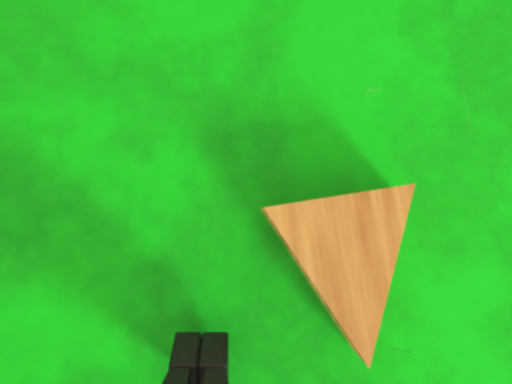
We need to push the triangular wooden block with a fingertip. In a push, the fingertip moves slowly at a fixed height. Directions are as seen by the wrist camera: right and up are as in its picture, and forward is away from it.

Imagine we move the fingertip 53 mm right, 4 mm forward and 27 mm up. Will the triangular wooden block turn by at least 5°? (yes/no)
yes

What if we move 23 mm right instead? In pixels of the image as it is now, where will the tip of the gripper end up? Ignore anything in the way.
(266, 353)
